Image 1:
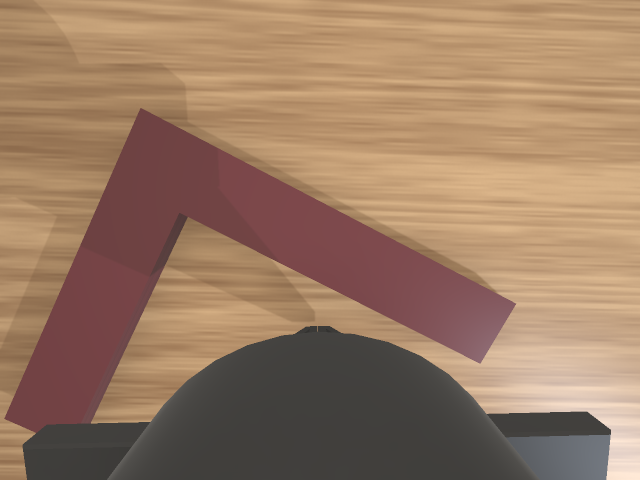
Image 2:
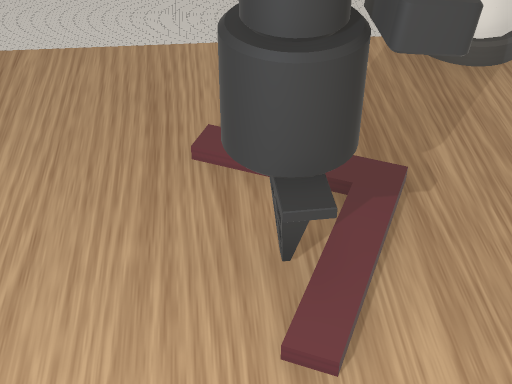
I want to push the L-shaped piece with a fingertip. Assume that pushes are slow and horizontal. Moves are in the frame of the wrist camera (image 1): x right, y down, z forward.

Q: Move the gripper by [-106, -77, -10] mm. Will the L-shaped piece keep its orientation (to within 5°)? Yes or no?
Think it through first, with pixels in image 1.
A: The push goes from [317, 331] to [36, 134].
In image 1, it goes mostly left.
The center of mass is at [229, 270].
The push's line passes through the center of mass.
Pushing left, through the center of mass, slides it with almost no turn.
Answer: Yes
